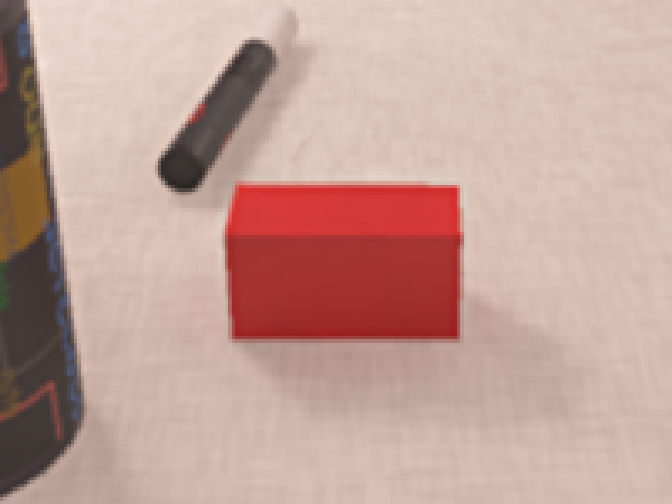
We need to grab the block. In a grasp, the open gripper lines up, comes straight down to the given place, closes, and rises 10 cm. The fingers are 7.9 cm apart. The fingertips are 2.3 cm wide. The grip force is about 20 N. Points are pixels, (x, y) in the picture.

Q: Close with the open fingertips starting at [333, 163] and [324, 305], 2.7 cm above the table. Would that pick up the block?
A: Yes
